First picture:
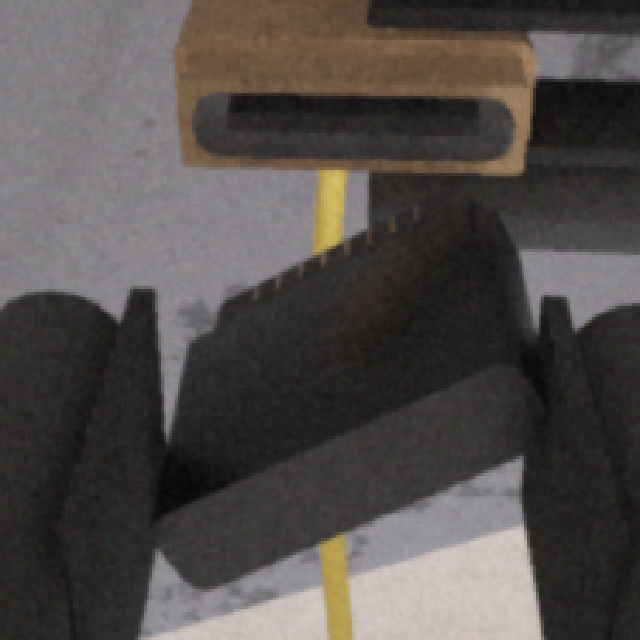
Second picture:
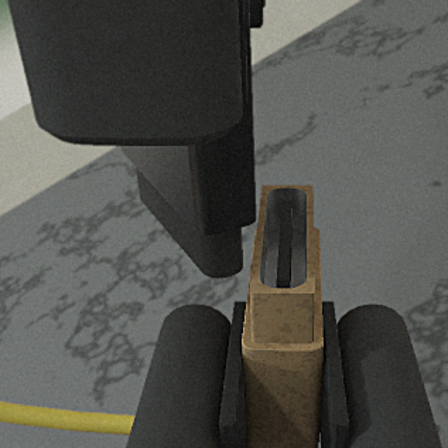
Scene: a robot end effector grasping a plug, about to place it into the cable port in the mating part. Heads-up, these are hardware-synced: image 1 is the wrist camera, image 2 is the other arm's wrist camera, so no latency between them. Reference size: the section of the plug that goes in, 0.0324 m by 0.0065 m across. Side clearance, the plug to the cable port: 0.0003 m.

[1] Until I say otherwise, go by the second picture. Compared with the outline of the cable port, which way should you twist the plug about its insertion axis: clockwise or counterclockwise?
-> Twist it clockwise.
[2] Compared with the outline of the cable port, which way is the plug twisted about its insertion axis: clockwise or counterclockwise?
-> It's twisted counterclockwise.
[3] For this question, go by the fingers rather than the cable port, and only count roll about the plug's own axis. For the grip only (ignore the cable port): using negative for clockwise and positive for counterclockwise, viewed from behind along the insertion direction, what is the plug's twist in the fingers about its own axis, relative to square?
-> 30°
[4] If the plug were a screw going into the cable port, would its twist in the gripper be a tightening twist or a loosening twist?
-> It would be a loosening twist of 30 degrees.
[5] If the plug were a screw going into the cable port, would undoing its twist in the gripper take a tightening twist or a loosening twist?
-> It would take a tightening twist of 30 degrees.
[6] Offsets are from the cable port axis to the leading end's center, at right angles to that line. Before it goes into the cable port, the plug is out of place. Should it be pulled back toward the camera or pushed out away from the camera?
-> Pulled back
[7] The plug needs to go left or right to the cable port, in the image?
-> Right
